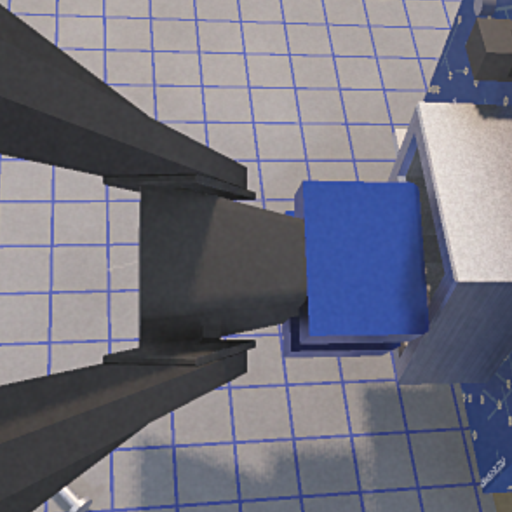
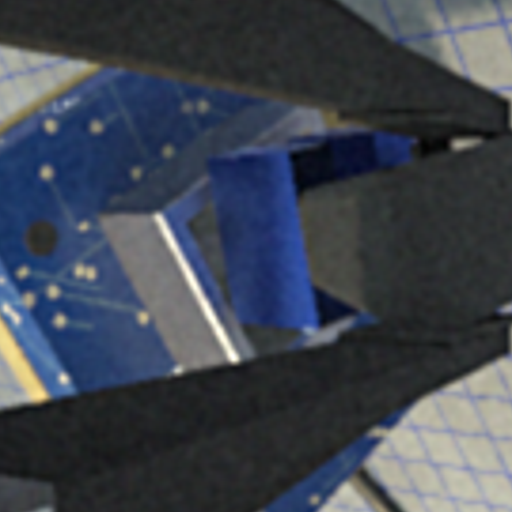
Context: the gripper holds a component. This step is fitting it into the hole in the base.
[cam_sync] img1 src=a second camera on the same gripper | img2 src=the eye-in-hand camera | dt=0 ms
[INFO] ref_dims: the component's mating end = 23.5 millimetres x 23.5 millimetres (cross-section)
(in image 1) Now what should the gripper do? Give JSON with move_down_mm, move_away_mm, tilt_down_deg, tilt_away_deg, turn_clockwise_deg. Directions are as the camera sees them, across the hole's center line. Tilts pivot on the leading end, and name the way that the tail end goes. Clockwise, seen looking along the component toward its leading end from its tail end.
{"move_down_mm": -4.3, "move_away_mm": 3.0, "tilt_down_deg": 0, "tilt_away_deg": 0, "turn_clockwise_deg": -19}
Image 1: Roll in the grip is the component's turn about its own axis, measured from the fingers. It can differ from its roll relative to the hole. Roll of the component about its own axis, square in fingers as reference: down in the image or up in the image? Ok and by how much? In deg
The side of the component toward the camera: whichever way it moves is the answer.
Up, 13°
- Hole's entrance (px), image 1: (406, 248)
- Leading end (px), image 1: (403, 274)
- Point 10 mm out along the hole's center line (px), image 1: (348, 248)
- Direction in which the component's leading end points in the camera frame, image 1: [0.98, 0.00, 0.19]
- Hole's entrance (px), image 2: (287, 251)
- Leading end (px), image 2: (278, 222)
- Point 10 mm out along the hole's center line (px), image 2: (333, 252)
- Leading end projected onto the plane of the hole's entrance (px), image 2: (272, 222)
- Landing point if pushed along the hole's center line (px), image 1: (412, 274)
